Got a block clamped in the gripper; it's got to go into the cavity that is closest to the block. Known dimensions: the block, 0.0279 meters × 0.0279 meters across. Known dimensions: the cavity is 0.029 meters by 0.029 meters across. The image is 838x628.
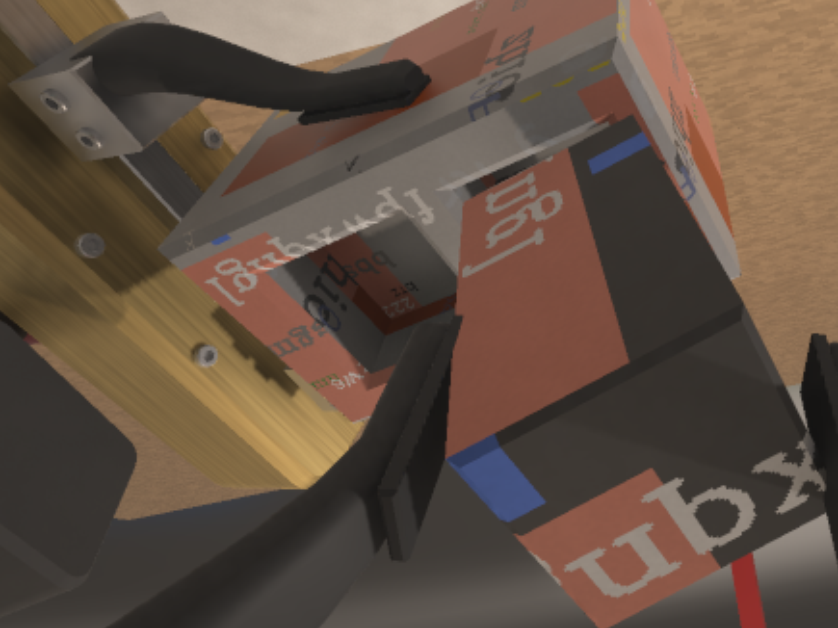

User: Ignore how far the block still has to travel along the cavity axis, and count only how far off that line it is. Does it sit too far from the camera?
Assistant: No.
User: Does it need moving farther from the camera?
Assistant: Yes.
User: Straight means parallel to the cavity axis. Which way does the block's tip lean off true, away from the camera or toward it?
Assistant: Away
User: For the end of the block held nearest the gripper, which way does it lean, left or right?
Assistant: right
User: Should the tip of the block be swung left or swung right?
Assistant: It should be swung right.
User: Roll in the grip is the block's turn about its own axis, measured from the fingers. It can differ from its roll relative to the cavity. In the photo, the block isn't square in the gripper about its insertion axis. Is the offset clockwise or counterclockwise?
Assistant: Counterclockwise
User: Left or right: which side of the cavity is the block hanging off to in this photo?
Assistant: right
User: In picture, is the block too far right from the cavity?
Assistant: Yes
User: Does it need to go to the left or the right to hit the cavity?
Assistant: left
